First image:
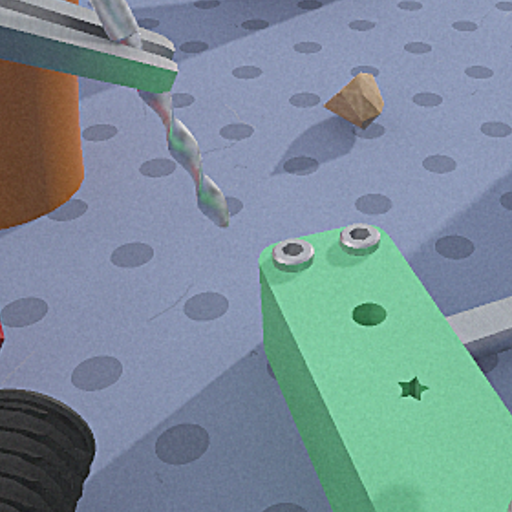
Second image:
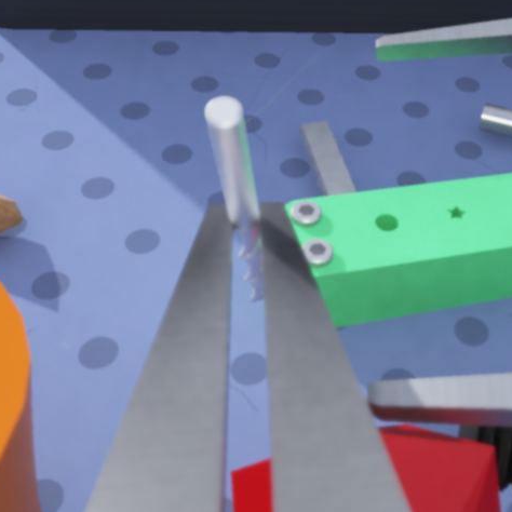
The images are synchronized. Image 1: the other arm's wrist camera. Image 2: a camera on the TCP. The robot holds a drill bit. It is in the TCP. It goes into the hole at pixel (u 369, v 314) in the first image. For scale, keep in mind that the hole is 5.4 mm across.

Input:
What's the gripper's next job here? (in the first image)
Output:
Tilt the drill bit's rear end 18.7° right, pivoting on its bottom. Move the drill bit 23 mm right and 26 mm closer to the camera. Then guide it straight in.
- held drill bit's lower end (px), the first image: (222, 222)
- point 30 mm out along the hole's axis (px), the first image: (371, 149)
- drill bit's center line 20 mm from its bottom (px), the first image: (173, 128)
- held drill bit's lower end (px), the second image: (259, 294)
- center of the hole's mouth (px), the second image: (386, 222)
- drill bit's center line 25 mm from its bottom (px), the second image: (250, 246)
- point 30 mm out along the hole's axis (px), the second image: (401, 119)
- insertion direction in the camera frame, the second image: [-0.11, 0.73, 0.68]
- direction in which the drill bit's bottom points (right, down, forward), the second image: [-0.09, 0.47, 0.88]
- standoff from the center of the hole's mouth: 1 mm
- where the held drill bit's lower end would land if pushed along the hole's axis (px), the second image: (260, 296)
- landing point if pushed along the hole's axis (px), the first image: (222, 225)
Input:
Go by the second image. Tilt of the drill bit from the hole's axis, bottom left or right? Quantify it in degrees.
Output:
1.1° right
